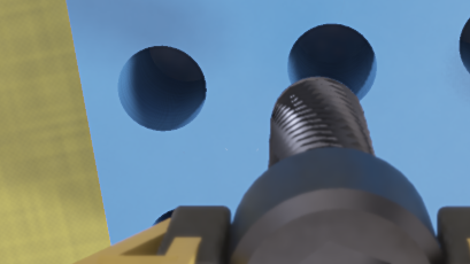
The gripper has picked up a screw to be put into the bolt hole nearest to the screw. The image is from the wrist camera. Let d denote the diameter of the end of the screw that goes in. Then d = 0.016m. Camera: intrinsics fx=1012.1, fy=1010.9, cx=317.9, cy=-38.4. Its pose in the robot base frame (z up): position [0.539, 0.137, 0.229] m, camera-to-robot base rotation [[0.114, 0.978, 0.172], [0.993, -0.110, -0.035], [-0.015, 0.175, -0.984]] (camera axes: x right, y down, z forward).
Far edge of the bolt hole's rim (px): (330, 109)
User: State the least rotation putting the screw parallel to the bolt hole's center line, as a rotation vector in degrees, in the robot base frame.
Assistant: [3, 0, 0]
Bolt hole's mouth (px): (332, 67)
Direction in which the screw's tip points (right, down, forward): [-0.04, -0.17, 0.98]
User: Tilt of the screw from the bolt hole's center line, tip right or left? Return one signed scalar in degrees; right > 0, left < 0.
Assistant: -3
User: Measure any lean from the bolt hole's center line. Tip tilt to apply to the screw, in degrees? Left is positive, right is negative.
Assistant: -3°
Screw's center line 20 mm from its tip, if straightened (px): (314, 164)
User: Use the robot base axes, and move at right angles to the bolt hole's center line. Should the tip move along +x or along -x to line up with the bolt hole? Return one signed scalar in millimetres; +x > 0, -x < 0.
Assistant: -3.3
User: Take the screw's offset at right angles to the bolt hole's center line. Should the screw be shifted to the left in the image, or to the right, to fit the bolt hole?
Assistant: It should be shifted to the right.
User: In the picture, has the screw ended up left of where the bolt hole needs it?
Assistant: Yes
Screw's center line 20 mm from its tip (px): (322, 164)
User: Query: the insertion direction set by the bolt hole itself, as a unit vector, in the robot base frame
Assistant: [0.00, 0.00, -1.00]
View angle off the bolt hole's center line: 16°
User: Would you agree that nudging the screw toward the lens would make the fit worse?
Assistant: No
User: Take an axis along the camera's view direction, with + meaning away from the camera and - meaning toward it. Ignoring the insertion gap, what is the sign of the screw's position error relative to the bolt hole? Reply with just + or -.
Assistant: +
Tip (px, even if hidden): (317, 120)
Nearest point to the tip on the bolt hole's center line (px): (331, 99)
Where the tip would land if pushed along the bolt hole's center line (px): (318, 85)
